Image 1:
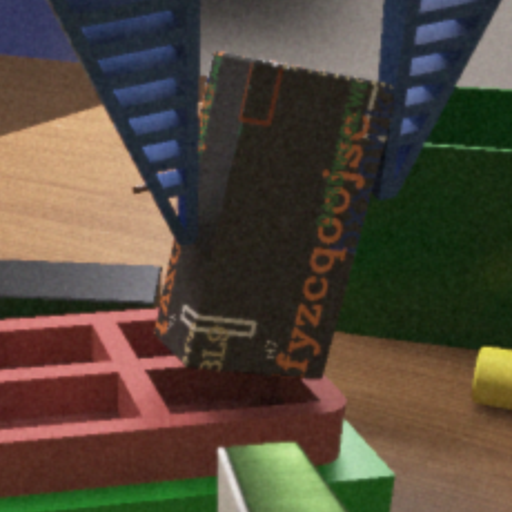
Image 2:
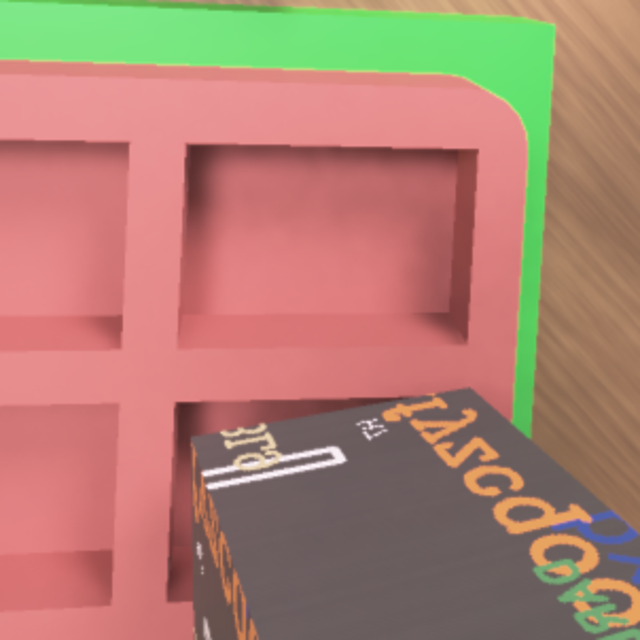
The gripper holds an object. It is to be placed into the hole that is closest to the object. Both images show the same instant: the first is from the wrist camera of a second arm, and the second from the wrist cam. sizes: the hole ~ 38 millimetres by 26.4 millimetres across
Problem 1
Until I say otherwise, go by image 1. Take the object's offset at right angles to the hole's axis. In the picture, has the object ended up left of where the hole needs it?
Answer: No

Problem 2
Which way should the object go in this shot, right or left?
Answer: It should go left.

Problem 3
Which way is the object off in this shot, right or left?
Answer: It's off to the right.

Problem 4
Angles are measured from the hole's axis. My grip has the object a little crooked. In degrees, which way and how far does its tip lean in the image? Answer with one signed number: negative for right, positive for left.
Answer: 9°

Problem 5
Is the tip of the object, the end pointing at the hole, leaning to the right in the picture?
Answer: No

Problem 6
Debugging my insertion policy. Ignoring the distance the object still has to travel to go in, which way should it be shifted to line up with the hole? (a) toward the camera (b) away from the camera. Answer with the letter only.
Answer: a

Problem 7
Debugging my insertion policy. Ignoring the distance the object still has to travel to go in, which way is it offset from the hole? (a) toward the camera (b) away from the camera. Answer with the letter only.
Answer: b

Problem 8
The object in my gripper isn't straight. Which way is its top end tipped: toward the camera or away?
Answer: Away from the camera.

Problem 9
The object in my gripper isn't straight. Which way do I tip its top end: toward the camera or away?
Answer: Toward the camera.

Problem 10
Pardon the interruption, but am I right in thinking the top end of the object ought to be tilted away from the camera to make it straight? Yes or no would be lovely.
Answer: No
